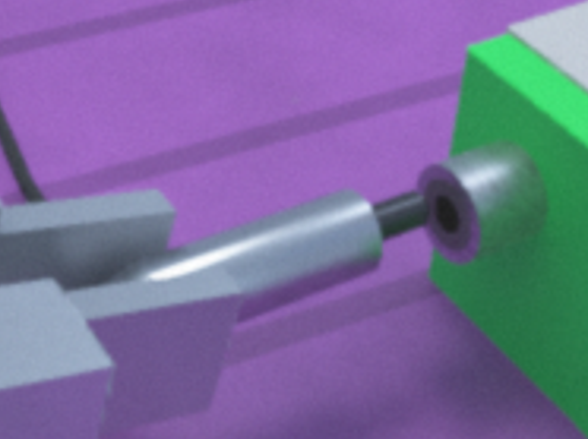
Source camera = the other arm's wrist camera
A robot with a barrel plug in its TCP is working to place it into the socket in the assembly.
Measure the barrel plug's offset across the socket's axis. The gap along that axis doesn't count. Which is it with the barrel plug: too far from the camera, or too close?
Too far from the camera, 1.5 mm.
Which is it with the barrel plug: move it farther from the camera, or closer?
Move it closer to the camera, 1.5 mm.
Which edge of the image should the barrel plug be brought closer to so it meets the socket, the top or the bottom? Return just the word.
bottom
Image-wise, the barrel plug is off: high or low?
High
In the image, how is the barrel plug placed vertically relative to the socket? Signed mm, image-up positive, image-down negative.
+2.3 mm
